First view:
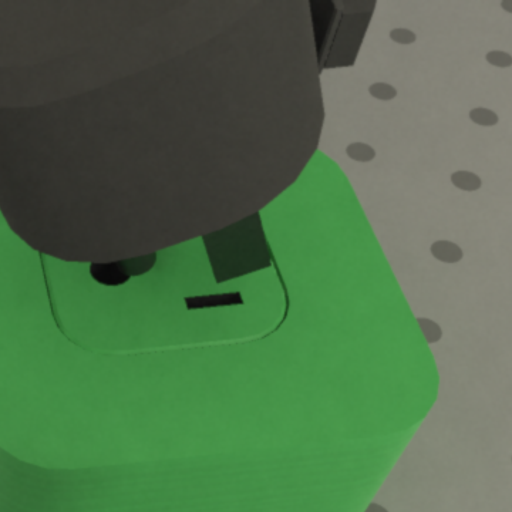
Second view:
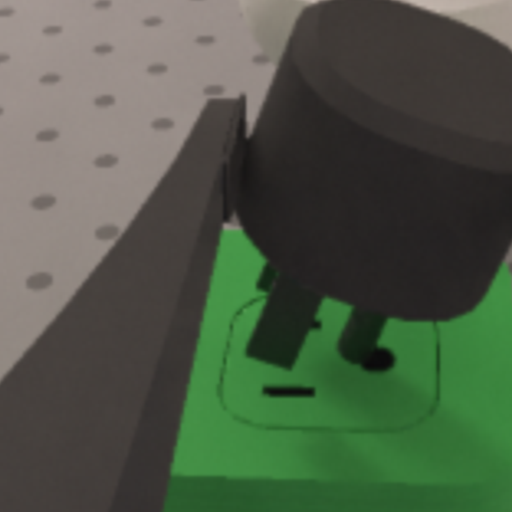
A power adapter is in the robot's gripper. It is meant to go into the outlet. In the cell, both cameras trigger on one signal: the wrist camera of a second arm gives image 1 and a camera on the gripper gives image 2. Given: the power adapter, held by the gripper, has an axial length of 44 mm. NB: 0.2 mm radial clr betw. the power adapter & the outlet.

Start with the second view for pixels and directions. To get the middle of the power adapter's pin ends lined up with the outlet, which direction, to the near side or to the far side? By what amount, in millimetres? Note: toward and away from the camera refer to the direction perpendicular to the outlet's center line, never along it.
near side, 0.2 mm
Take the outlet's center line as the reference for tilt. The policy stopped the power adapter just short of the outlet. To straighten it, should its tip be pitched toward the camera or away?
Its tip should be pitched toward the camera.
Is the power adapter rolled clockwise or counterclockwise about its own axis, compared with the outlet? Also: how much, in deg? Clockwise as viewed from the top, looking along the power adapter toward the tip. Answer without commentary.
0°
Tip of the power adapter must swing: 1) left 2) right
2
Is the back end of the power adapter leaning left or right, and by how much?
Right, 20°
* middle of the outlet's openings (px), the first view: (158, 264)
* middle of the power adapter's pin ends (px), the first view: (185, 246)
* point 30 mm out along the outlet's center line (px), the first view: (200, 63)
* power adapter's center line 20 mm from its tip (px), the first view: (146, 131)
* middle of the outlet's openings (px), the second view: (331, 357)
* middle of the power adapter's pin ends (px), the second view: (309, 339)
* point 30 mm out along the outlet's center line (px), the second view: (329, 160)
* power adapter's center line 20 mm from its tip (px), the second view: (363, 220)
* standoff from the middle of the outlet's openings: 2.9 mm
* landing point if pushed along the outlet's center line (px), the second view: (309, 357)
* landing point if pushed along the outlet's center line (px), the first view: (181, 262)
